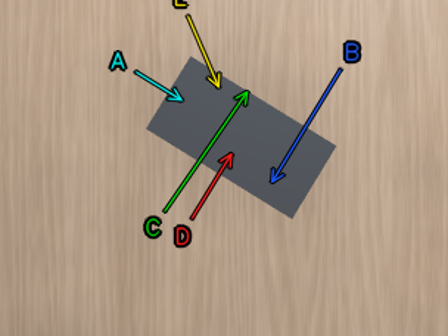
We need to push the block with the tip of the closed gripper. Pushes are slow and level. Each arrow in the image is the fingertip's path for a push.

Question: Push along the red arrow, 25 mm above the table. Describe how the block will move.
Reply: It slides along with almost no turn.
